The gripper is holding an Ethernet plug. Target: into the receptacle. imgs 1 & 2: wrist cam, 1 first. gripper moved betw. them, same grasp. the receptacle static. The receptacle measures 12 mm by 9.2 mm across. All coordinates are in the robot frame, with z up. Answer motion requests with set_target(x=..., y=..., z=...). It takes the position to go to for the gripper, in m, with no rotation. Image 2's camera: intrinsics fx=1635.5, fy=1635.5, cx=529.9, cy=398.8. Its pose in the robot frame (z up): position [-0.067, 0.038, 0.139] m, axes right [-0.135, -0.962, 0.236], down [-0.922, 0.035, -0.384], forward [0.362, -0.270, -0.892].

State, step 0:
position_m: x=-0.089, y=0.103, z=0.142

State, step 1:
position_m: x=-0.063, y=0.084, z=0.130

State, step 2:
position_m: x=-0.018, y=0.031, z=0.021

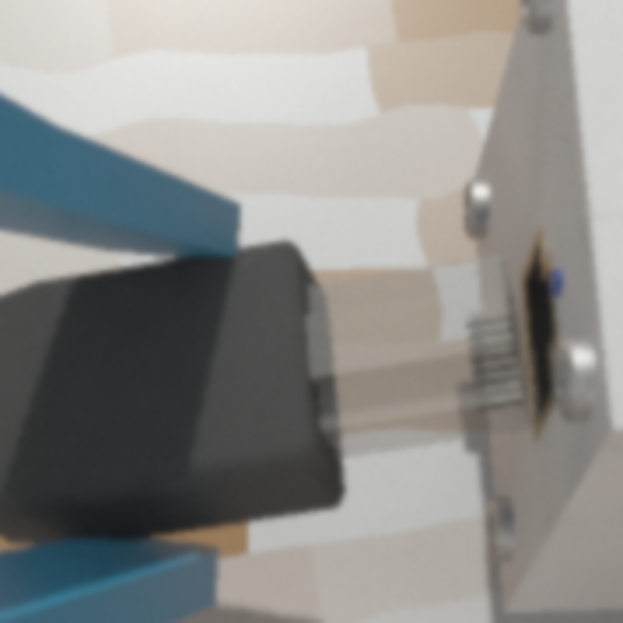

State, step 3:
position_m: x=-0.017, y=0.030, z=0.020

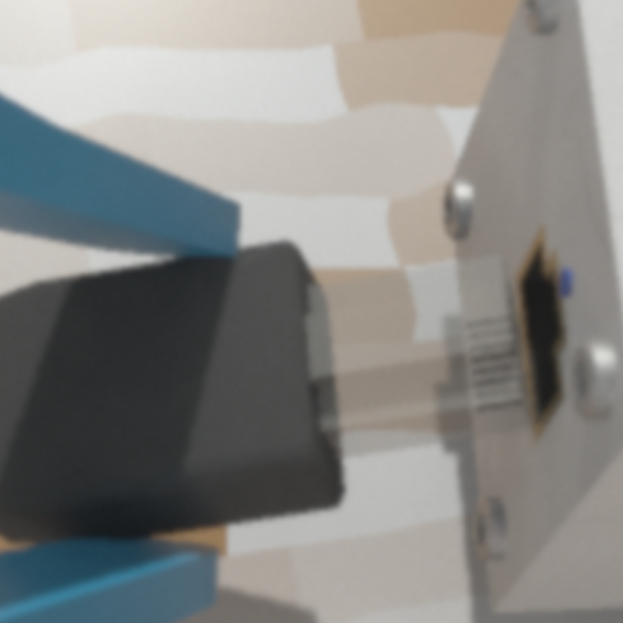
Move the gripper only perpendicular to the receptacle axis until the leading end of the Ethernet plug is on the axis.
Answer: set_target(x=-0.017, y=0.030, z=0.021)
